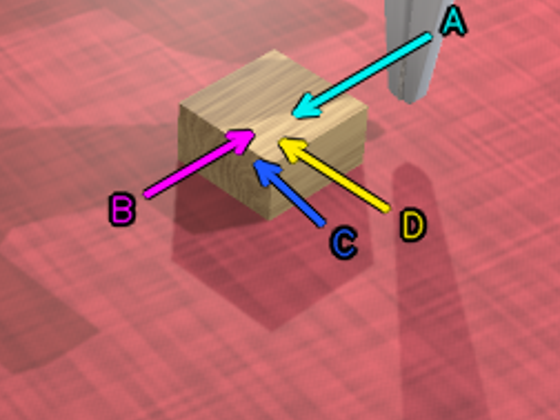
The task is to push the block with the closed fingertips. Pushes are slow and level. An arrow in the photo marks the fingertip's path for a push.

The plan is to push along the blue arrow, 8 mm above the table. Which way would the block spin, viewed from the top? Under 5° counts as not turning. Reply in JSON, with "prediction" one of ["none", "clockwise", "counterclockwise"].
{"prediction": "clockwise"}
